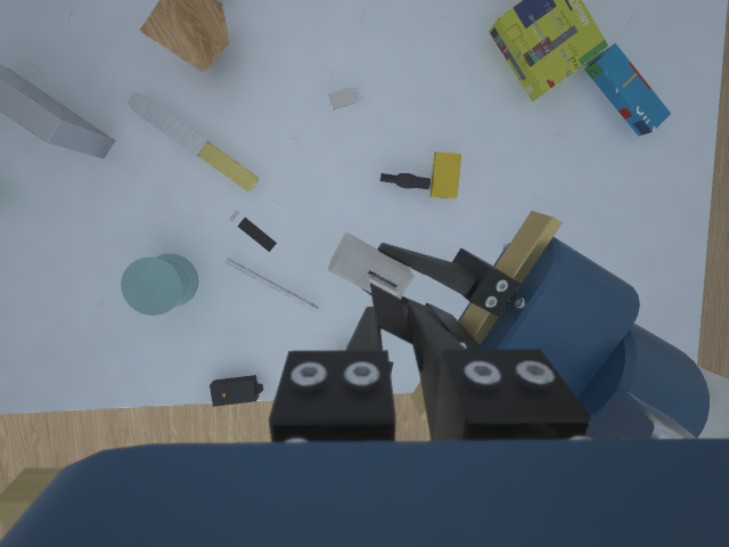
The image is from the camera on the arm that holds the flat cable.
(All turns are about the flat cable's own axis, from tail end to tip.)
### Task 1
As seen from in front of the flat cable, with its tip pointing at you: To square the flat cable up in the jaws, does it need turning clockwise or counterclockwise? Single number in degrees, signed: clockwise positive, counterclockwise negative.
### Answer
+29.1

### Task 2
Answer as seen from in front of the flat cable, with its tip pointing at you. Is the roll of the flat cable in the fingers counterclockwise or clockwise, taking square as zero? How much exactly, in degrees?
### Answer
29.1 degrees counterclockwise
